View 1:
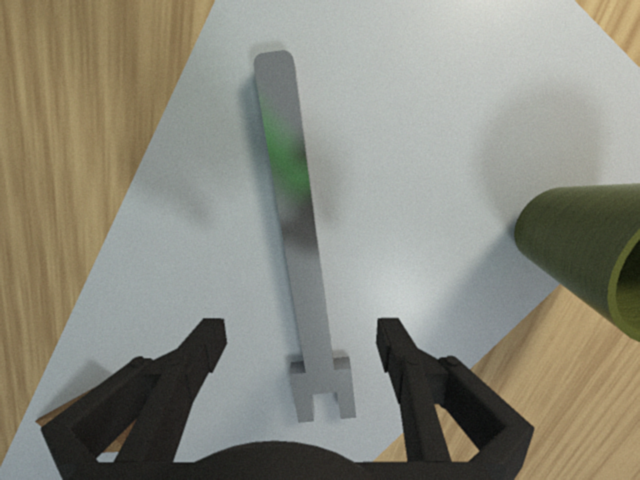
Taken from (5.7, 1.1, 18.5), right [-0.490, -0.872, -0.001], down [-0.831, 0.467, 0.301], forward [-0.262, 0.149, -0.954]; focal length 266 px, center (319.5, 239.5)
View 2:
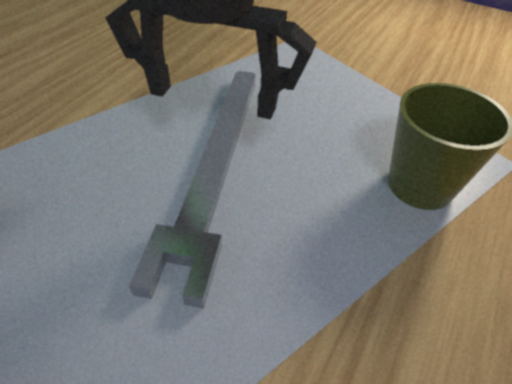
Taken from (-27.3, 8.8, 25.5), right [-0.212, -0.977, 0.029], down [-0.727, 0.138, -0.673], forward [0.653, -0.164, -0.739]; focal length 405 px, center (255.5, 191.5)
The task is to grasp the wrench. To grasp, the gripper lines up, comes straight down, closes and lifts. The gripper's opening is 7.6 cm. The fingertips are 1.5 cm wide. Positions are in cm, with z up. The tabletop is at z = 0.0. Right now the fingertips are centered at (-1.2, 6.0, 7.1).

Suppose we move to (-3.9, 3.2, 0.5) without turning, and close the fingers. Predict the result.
A finger hits the wrench on the way in.

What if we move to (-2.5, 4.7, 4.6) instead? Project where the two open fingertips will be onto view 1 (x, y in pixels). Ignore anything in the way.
(270, 311) and (396, 311)

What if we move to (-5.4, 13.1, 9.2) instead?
(146, 476) and (295, 476)

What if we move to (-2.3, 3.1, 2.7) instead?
(294, 282) and (410, 282)

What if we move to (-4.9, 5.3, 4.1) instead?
(284, 339) and (402, 339)

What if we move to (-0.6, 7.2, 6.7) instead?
(203, 327) and (349, 327)

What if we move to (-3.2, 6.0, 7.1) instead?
(248, 359) and (393, 358)

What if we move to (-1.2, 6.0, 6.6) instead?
(229, 325) and (374, 324)

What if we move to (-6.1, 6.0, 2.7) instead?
(287, 343) and (394, 343)
